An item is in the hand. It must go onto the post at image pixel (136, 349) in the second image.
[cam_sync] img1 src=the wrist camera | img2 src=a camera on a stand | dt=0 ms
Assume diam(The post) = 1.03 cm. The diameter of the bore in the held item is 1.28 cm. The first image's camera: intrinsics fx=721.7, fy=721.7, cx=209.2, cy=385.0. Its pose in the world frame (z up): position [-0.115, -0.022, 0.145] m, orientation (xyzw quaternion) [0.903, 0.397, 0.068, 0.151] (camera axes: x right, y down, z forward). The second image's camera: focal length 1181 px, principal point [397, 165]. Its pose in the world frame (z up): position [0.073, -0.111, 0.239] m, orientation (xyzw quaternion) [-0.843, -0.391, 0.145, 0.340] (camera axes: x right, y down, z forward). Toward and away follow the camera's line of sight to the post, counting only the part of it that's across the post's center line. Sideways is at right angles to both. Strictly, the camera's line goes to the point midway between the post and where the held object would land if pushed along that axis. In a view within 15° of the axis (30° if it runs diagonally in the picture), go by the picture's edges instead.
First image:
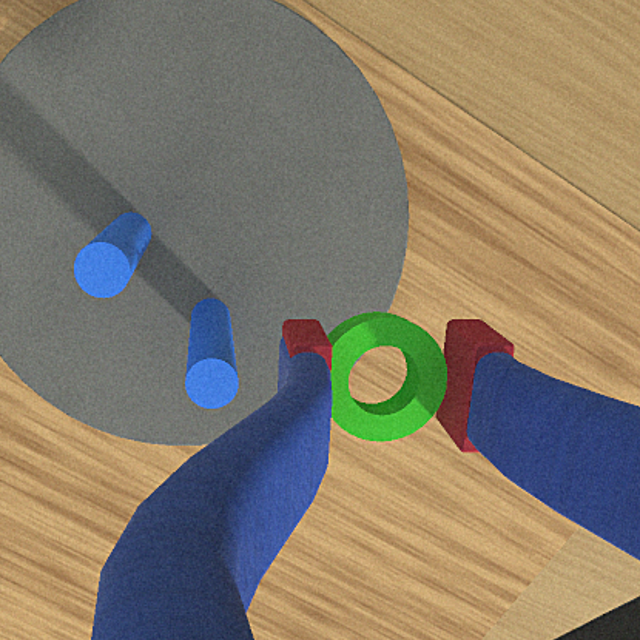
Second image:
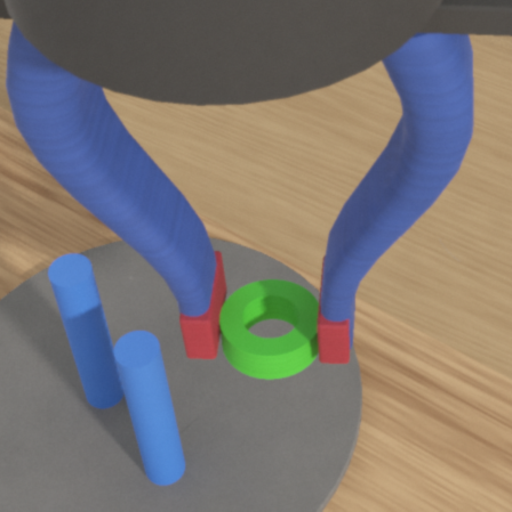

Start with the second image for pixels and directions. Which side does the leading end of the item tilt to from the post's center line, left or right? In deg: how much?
Left, 2 deg
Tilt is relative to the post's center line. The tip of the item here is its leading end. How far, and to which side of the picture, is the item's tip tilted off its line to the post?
2° to the left
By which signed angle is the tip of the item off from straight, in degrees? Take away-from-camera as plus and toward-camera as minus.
-5°
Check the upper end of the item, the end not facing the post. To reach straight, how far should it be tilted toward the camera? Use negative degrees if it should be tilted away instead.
5°
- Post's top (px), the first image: [211, 383]
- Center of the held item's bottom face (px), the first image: [373, 371]
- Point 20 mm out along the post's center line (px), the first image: [212, 422]
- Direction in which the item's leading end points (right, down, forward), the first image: [-0.01, -0.24, 0.97]
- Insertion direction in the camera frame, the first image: [0.00, -0.33, 0.95]
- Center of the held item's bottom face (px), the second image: [272, 340]
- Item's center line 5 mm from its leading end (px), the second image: [271, 326]
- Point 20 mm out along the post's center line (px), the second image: [123, 296]
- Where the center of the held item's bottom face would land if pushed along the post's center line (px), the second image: [272, 343]
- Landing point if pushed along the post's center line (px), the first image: [371, 369]
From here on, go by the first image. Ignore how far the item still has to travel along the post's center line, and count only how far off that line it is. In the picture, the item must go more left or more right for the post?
More left
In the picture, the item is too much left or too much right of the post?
Too much right
